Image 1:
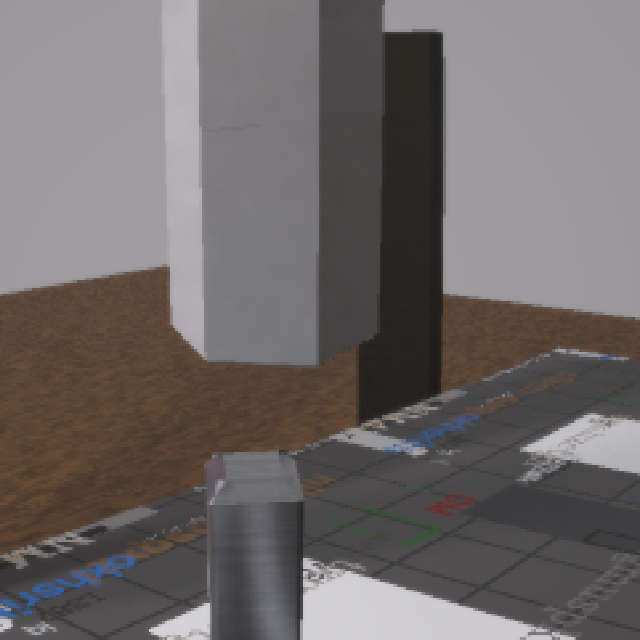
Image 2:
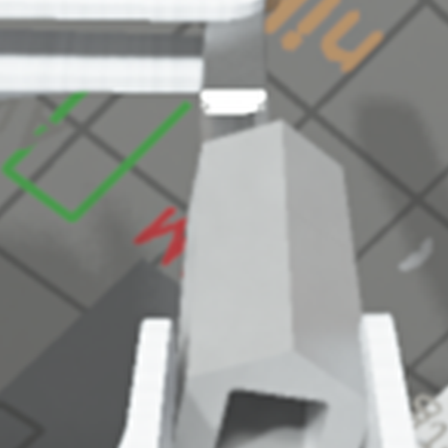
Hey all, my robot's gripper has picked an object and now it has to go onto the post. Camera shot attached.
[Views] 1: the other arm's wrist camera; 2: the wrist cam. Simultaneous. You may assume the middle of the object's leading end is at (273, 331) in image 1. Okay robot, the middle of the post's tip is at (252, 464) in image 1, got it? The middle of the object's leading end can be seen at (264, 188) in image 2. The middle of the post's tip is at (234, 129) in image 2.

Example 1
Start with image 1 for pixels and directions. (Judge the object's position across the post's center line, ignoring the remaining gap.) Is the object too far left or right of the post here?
right
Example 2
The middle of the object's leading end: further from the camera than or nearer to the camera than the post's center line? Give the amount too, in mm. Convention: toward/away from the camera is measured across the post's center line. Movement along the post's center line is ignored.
4 mm further
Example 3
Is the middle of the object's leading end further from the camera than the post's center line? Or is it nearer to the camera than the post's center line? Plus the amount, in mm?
4 mm further
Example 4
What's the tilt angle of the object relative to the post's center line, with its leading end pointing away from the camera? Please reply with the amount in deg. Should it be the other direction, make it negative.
0
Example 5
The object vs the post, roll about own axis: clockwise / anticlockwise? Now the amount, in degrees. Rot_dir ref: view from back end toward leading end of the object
13° clockwise
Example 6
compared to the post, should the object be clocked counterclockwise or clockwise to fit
counterclockwise
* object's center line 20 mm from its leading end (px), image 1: (272, 135)
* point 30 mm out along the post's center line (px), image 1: (249, 174)
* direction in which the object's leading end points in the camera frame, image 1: [0.01, 0.94, 0.35]
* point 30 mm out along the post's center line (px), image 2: (231, 241)
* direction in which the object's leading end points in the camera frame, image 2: [-0.01, -0.28, 0.96]
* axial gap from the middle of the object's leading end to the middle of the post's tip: 13 mm
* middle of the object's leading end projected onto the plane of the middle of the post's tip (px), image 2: (264, 144)
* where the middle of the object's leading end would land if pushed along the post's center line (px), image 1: (273, 446)
